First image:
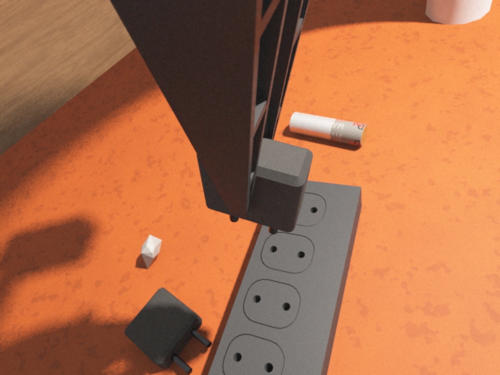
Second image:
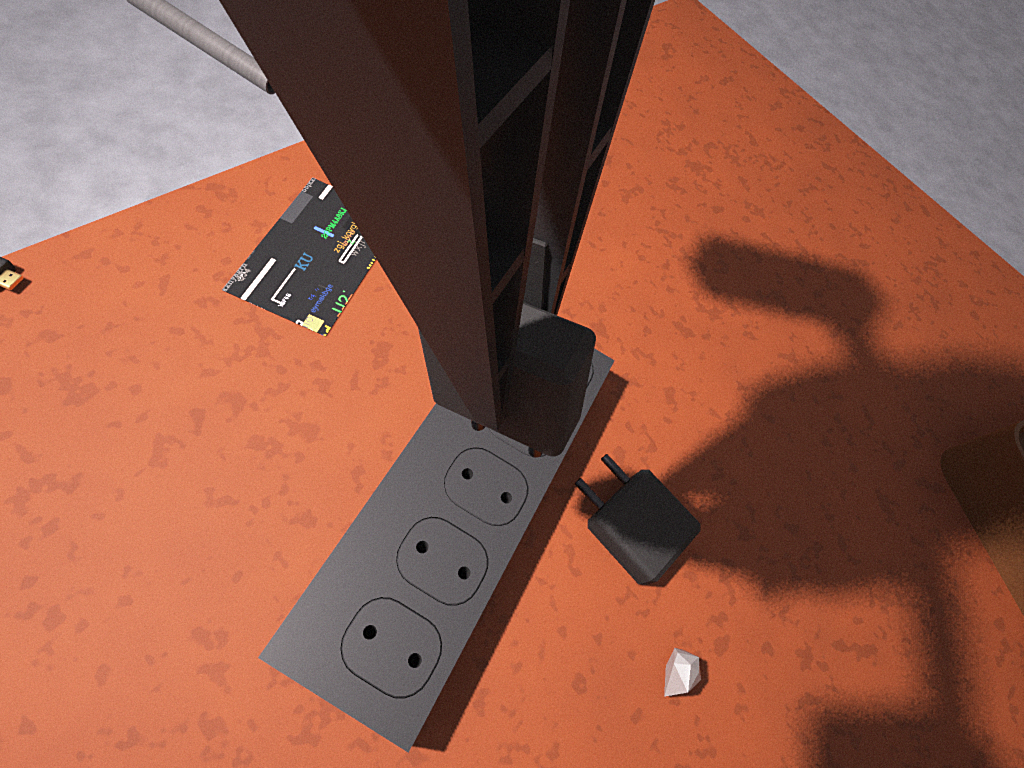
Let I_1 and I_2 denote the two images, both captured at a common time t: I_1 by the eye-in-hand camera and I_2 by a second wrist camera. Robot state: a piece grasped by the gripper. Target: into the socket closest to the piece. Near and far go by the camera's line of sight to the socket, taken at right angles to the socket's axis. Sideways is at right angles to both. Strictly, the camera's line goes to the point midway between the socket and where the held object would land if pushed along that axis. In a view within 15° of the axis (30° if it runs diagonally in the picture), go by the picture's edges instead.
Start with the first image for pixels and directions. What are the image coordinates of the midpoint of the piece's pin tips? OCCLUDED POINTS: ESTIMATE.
(253, 224)
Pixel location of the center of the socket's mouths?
(271, 302)
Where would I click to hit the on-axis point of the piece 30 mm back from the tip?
(254, 189)
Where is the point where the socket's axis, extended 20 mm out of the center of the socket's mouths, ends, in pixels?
(264, 290)
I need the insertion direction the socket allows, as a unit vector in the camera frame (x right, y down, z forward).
[0.24, 0.60, 0.77]
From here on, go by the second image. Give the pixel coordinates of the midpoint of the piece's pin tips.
(506, 438)
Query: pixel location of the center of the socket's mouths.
(486, 485)
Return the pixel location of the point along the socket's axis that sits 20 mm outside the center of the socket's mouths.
(496, 471)
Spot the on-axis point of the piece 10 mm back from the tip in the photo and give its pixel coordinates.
(506, 421)
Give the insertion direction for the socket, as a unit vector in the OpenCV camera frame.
[-0.23, 0.43, 0.87]
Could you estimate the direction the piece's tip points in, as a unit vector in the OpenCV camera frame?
[0.00, 0.55, 0.84]
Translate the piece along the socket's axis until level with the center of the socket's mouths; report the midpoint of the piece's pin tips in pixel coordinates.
(466, 502)
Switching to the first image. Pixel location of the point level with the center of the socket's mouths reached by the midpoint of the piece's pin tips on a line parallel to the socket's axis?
(282, 287)
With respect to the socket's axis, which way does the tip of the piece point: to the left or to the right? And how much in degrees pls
Left, 11°
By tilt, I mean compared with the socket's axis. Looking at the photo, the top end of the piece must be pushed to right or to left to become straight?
left
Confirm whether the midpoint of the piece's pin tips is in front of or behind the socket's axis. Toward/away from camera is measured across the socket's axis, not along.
Behind
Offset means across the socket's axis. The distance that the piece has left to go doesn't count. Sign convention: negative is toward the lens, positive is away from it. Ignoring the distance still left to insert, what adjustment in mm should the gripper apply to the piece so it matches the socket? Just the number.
-5.4
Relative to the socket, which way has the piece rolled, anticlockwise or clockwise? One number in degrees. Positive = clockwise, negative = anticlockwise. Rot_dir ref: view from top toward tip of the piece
0
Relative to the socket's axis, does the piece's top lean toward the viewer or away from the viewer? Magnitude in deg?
Toward, 10°
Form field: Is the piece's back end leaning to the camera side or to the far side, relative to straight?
The back end leans 10° to the camera side.
